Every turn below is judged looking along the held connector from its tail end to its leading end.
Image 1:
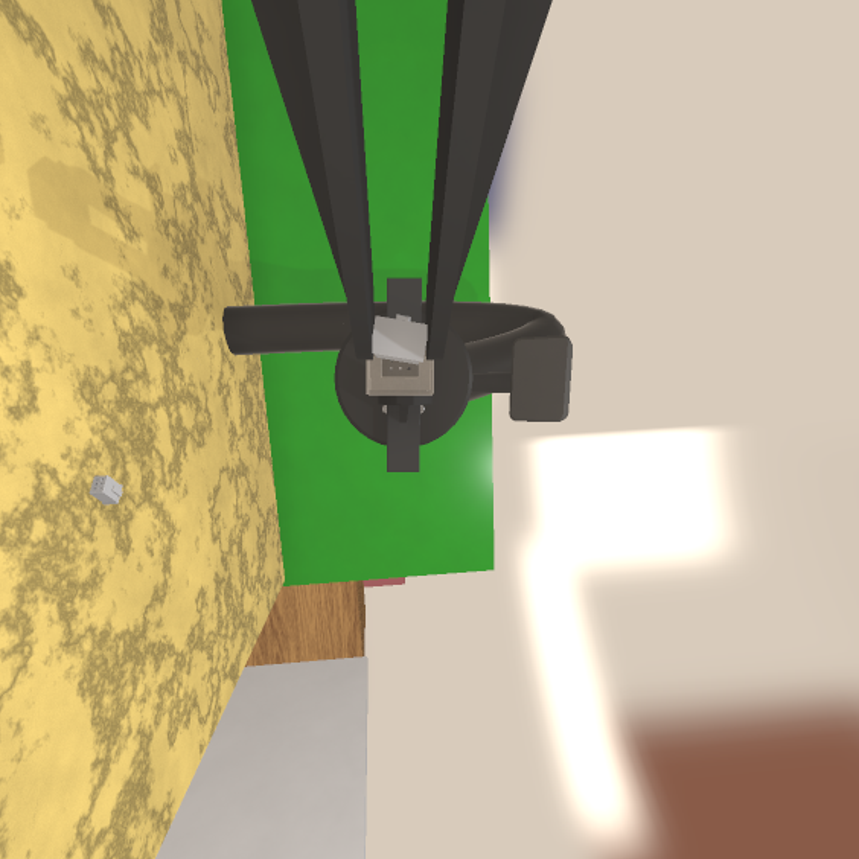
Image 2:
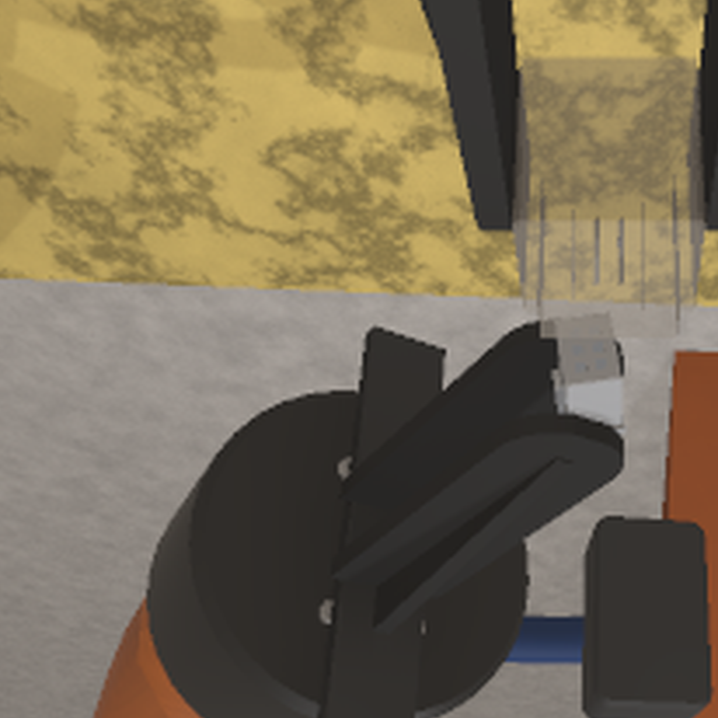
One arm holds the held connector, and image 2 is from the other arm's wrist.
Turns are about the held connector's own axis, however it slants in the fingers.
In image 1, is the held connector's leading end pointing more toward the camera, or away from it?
Away

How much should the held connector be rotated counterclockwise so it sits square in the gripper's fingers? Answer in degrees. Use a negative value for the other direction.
9

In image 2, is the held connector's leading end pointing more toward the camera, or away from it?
Toward

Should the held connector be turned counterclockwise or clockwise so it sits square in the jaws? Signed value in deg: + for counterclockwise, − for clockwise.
9
